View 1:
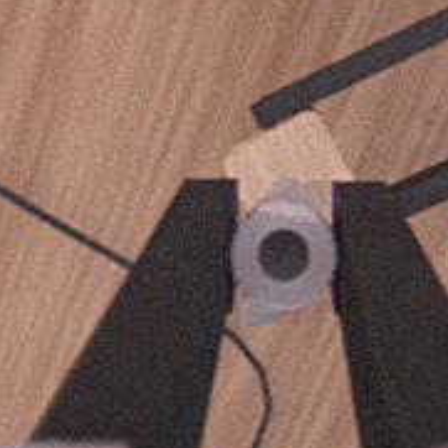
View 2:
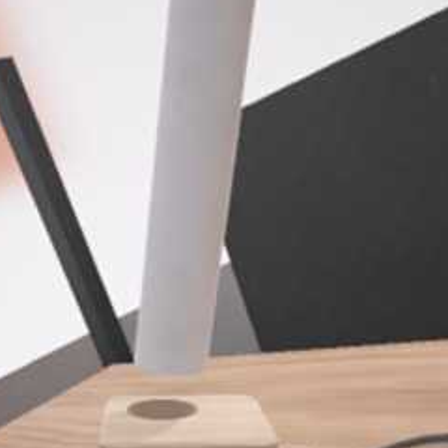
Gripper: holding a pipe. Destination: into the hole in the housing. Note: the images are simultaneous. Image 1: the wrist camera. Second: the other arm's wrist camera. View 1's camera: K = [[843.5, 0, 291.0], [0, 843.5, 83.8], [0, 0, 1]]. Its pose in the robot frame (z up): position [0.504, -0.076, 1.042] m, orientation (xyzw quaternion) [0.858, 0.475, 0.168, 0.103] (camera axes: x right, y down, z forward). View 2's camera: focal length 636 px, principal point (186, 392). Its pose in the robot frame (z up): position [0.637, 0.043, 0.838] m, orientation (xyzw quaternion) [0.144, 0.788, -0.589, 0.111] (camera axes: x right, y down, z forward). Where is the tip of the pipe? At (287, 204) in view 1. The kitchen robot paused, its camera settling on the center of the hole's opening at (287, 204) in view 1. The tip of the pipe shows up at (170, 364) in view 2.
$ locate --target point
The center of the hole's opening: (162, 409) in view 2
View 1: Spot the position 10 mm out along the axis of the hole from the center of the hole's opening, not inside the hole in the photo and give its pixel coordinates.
(287, 210)
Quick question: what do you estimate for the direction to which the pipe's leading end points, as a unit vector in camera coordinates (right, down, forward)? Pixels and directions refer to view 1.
[0.00, 0.08, 1.00]
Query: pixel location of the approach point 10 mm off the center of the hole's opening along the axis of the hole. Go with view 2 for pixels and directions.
(162, 368)
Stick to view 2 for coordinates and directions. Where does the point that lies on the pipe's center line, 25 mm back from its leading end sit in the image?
(182, 257)
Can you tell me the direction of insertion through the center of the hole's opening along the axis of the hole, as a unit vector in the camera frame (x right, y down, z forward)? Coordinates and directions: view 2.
[-0.01, 0.96, 0.27]
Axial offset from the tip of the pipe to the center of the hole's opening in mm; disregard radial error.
11.2 mm
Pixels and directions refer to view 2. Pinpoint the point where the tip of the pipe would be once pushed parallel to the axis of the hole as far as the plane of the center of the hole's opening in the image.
(170, 410)
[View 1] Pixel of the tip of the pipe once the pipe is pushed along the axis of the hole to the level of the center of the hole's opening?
(287, 198)
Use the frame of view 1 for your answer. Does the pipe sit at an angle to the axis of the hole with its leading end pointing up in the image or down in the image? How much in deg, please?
7° down
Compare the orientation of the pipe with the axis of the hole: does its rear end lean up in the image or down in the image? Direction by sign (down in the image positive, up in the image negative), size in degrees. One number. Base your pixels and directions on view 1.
-7
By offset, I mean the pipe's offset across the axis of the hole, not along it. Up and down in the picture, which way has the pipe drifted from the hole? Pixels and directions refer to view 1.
Up
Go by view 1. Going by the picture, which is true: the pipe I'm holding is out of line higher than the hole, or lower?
higher
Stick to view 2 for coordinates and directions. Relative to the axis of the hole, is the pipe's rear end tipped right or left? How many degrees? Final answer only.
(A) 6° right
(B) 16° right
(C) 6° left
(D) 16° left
A
